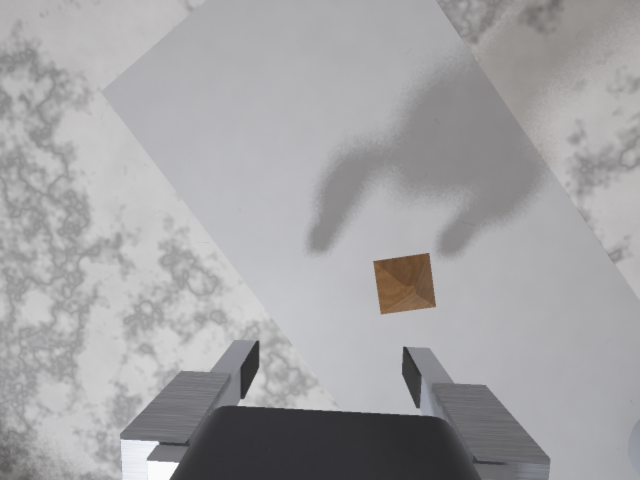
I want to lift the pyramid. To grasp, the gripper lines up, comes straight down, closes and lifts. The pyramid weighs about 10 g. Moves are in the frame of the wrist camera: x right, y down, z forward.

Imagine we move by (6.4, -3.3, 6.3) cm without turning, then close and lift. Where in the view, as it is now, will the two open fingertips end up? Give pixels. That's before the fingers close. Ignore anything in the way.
(354, 282) and (460, 285)

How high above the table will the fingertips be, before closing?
1.1 cm

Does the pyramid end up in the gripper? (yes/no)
no

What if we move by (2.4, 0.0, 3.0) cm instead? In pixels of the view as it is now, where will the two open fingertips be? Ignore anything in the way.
(303, 336) and (424, 341)

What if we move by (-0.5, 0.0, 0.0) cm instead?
(250, 353) and (393, 359)
